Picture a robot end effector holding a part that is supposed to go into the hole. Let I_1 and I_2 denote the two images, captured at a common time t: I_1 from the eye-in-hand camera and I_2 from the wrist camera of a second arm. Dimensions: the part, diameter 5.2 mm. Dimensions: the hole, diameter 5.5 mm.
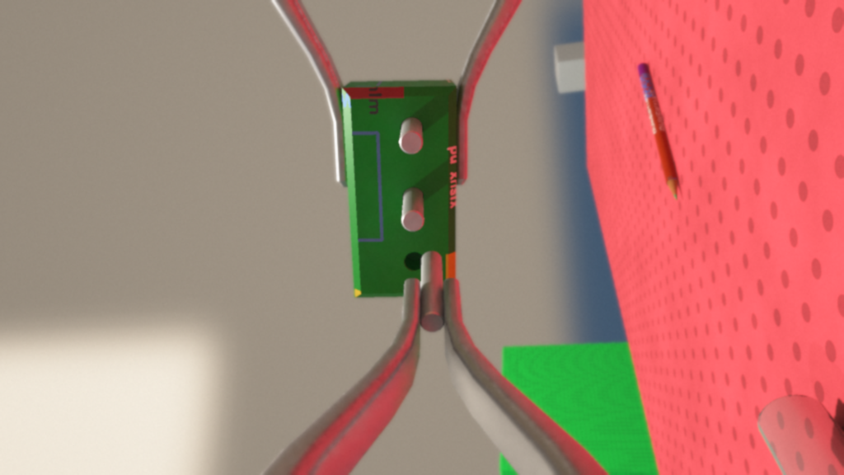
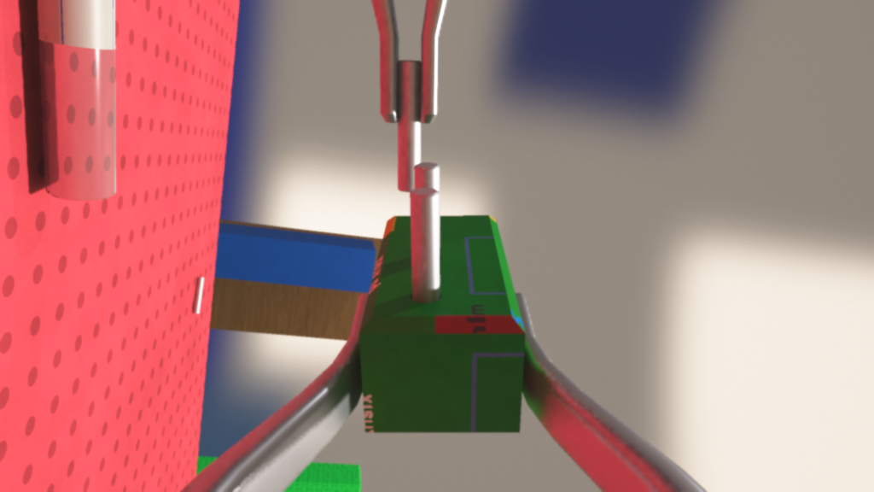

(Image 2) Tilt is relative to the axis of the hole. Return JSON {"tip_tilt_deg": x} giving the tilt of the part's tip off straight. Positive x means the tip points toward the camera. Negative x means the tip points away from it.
{"tip_tilt_deg": 6}
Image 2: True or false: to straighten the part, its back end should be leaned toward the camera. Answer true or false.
true
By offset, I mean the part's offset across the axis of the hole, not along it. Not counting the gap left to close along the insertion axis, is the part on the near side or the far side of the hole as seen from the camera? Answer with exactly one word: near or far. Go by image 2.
near
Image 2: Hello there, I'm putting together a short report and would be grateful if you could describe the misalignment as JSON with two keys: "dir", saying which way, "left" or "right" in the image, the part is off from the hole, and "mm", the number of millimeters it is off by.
{"dir": "left", "mm": 4.7}
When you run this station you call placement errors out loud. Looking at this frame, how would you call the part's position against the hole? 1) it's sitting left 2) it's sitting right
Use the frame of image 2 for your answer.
1
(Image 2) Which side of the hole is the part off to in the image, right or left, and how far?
Left, 4.7 mm
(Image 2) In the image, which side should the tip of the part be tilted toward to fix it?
Right
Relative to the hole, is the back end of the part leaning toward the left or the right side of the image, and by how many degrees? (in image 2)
Toward the right side, 2 degrees
